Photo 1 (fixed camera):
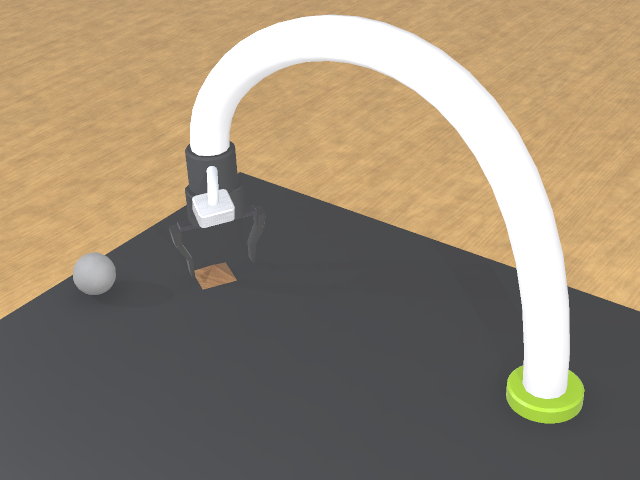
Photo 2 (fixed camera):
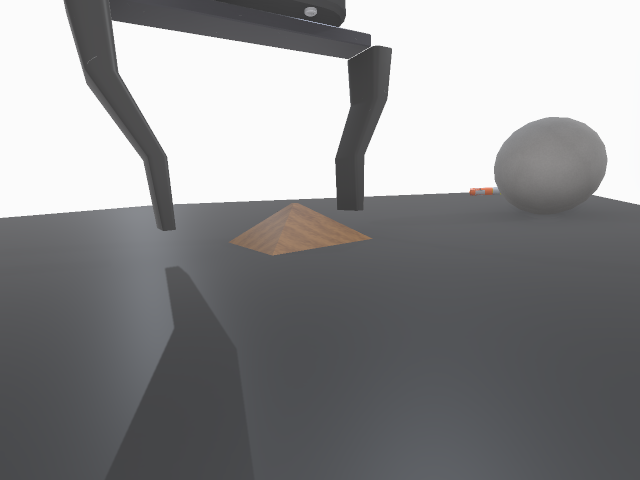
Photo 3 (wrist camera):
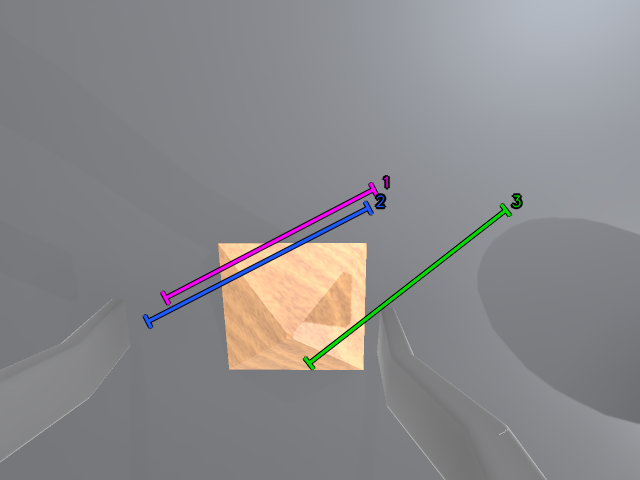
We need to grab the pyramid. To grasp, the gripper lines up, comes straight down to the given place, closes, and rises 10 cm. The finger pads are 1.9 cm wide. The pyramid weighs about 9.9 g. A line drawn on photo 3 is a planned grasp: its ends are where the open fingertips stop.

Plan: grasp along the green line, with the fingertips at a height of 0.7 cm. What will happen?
A finger hits the pyramid on the way in.
